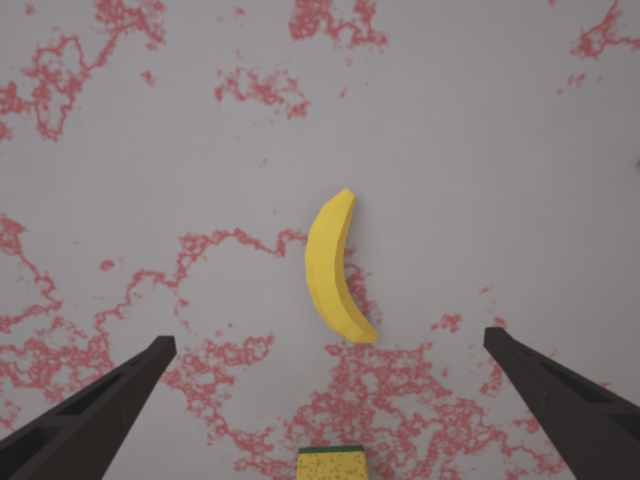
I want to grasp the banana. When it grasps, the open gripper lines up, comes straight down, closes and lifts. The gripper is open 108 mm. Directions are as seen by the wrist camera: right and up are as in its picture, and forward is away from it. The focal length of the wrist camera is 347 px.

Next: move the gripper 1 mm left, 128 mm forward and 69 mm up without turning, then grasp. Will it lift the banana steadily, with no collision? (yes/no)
no
